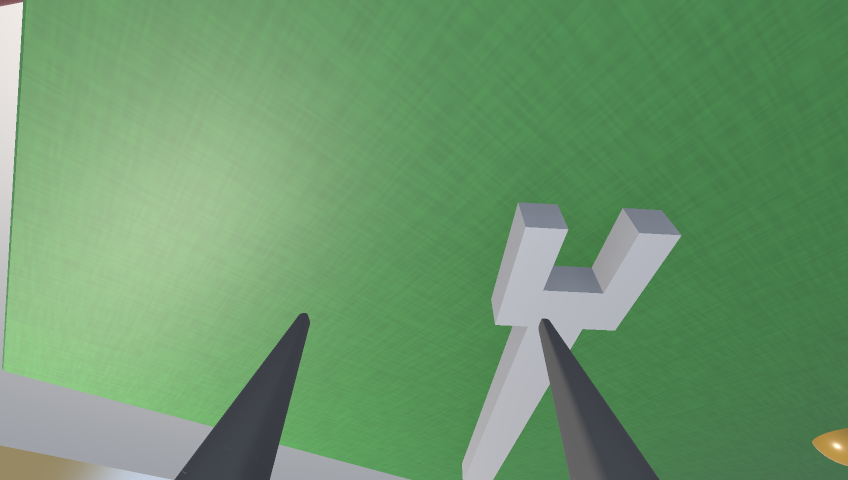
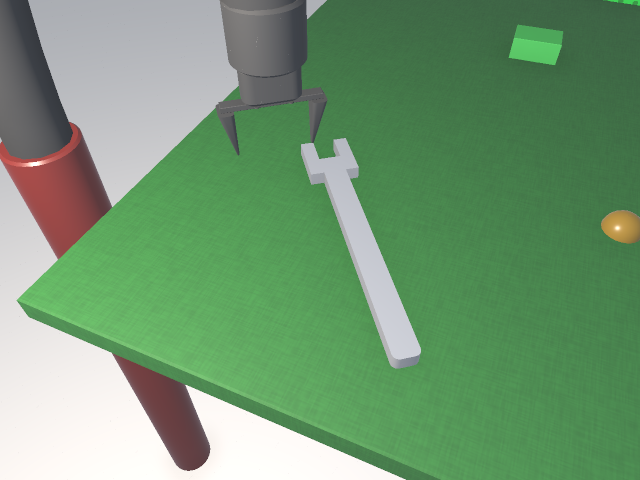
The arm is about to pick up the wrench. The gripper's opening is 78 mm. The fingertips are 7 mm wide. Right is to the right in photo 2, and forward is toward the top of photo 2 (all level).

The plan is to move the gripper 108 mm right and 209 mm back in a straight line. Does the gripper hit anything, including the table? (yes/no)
no
